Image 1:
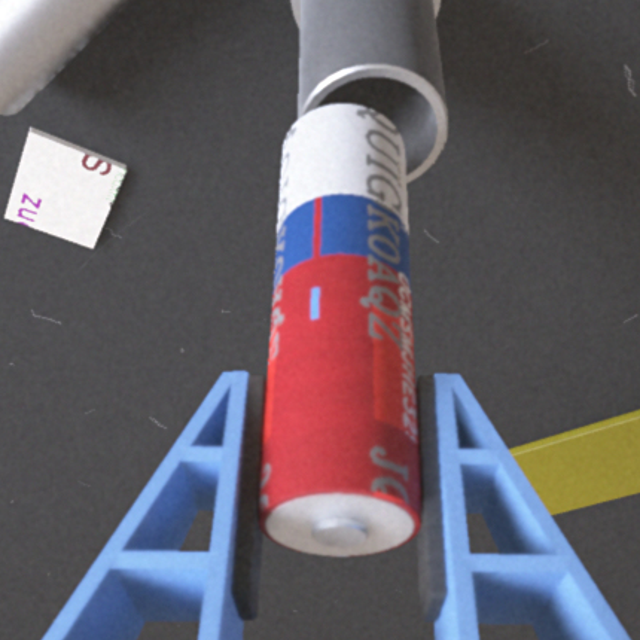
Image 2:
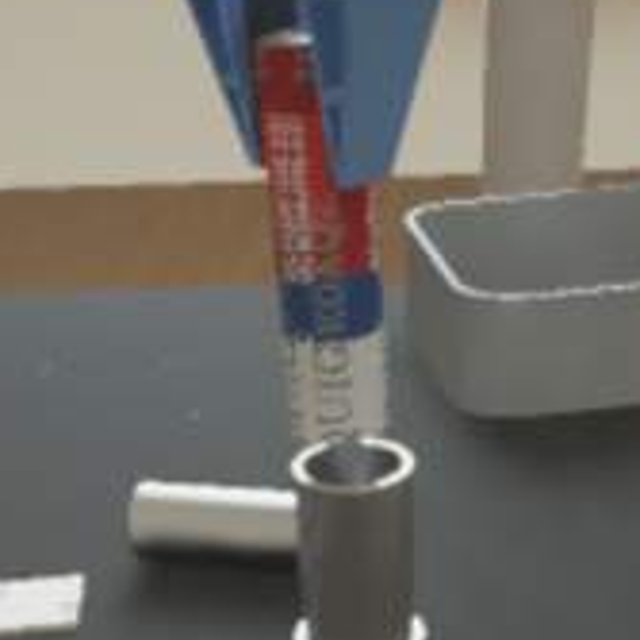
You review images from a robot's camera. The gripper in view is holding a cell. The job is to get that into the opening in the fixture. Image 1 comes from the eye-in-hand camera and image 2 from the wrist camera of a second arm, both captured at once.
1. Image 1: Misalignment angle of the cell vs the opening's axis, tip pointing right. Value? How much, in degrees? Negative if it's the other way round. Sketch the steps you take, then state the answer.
Tip at (343,155)
50 mm back along its center line: (341,397)
If it were straight, that would be at (349,395)
The difference has a component of 8.3 px left
At about 7.1 px/mm, that's 8.3 / 7.1 = 1.2 mm
Its tail end leans asin(1.2 / 50) = 1° that way, so its tip points right
Answer: 1
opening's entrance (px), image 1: (373,134)
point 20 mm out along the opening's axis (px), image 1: (377,214)
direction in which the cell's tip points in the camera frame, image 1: [0.00, -0.86, 0.50]
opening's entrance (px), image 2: (352,463)
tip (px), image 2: (339,426)
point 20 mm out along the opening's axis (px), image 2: (348,369)
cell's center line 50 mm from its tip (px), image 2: (321,162)
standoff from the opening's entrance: 6.3 mm
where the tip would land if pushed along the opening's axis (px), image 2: (341,455)
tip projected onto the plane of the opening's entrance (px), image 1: (343,131)
